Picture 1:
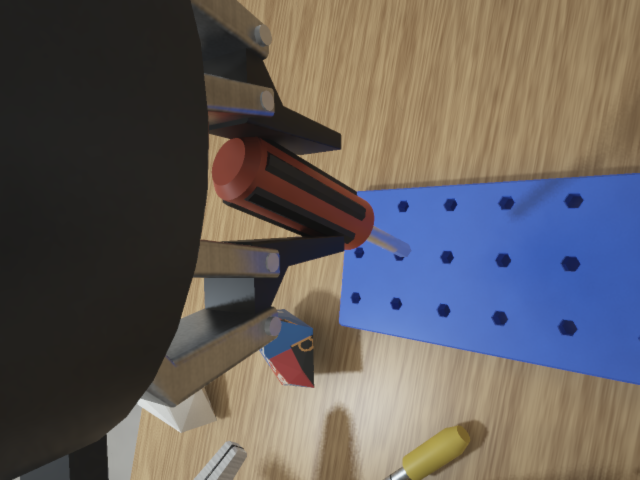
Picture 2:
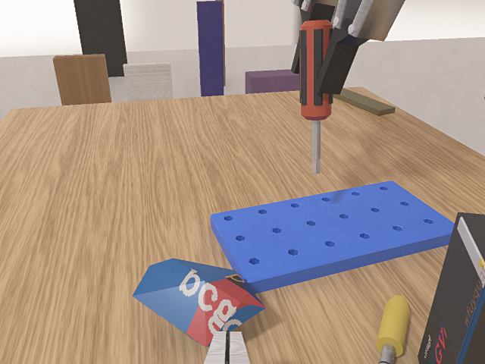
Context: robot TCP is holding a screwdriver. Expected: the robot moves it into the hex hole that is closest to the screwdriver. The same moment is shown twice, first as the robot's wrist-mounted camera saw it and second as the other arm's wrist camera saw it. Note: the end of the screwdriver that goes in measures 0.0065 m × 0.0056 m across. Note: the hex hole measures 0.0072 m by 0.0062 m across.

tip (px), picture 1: (405, 250)
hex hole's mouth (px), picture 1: (446, 257)
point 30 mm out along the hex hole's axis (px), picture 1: (417, 252)
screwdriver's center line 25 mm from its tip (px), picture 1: (373, 235)
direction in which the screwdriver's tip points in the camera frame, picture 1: [0.63, 0.26, 0.73]
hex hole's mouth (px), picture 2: (311, 222)
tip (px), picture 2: (315, 172)
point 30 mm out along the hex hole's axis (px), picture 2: (314, 186)
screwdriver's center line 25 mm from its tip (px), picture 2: (316, 136)
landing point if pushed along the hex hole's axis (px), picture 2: (311, 222)
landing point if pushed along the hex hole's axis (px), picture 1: (446, 257)
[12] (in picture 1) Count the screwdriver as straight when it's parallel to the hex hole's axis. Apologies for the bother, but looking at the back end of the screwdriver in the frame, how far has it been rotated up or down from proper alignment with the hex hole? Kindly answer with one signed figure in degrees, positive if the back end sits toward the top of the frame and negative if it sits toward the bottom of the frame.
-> +9.8°
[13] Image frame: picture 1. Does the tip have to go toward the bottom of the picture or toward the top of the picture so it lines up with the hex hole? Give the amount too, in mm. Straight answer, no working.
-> 0.0 mm
